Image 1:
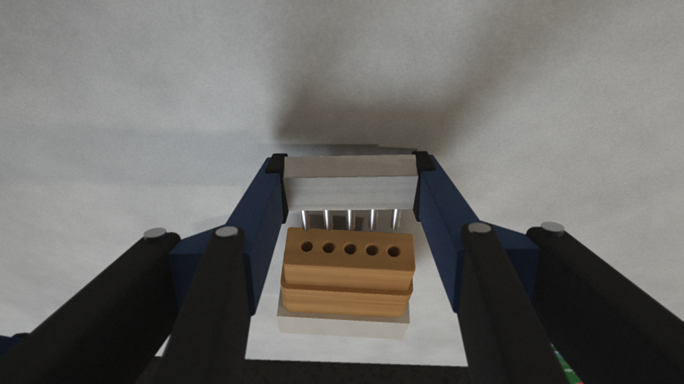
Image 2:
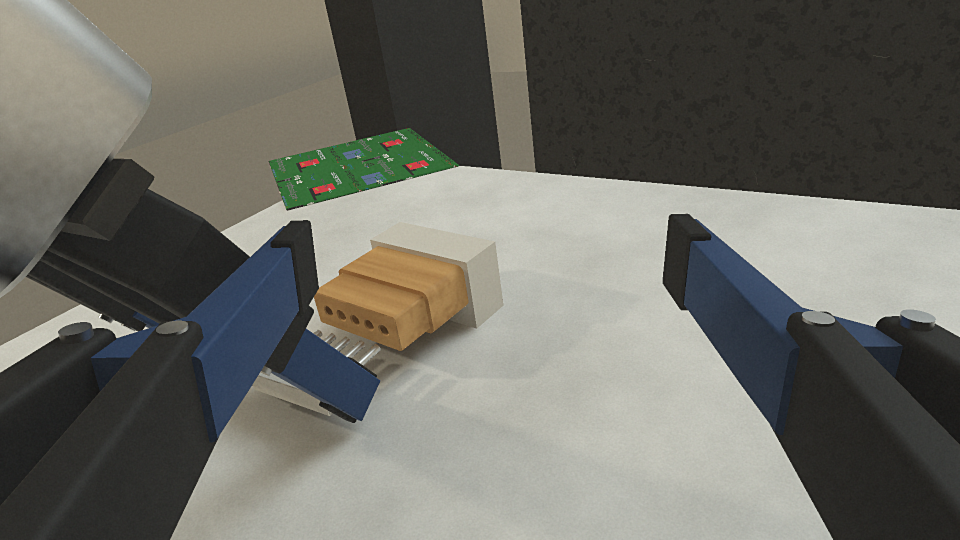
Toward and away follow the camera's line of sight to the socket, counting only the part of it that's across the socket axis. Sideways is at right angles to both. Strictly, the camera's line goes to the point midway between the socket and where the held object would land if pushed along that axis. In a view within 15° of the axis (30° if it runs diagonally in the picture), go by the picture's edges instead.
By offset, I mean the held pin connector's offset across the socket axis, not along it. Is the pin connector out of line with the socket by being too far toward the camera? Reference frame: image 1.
No
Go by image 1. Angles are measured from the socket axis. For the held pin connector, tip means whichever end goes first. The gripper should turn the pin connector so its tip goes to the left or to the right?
So the tip goes to the left.
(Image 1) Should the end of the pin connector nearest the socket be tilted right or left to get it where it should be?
left
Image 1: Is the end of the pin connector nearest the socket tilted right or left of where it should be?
right
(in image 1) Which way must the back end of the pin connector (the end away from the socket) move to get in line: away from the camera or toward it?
Toward it
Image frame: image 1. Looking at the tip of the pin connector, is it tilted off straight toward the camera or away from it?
Toward
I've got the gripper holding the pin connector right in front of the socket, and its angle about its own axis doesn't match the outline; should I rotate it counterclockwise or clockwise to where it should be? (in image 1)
Rotate it 3° clockwise.
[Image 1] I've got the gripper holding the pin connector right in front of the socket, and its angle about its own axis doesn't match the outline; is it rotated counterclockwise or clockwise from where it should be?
It's rotated 3° counterclockwise from where it should be.
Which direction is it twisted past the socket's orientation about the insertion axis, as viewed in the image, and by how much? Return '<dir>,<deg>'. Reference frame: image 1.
counterclockwise,3
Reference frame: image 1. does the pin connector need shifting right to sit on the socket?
yes
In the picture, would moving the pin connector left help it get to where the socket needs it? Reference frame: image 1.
No
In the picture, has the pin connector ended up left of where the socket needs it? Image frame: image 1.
Yes
